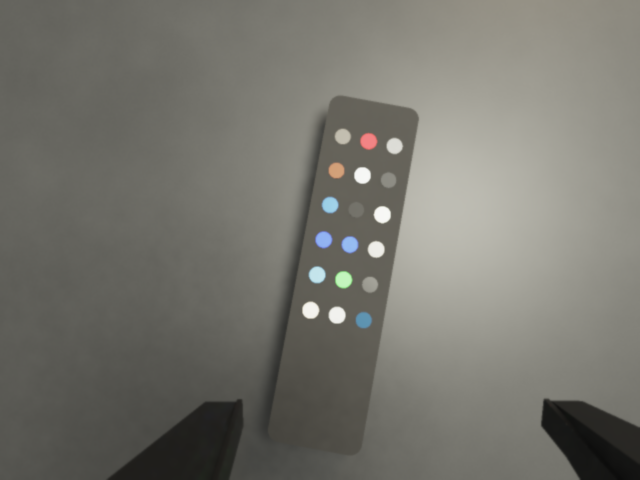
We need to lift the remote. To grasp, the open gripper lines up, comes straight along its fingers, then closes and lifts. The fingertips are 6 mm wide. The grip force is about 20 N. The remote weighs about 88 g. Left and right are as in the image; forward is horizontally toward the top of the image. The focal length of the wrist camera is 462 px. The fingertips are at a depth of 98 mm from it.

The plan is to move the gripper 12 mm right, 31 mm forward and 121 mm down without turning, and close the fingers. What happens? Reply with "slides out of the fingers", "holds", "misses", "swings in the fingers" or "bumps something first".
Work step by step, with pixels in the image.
Open fingertips: (311, 267) and (443, 267)
Their height above the table: 4 mm
Way in: a finger hits the remote at (310, 281).
Answer: bumps something first

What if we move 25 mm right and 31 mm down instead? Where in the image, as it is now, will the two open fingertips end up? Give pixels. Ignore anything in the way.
(350, 378) and (576, 377)

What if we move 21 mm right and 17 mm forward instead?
(341, 329) and (636, 329)

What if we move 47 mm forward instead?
(245, 192) and (534, 191)

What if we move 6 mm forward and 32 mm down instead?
(261, 355) and (486, 355)

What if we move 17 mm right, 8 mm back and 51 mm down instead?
(320, 387) and (516, 387)

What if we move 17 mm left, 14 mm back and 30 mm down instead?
(199, 429) and (429, 429)
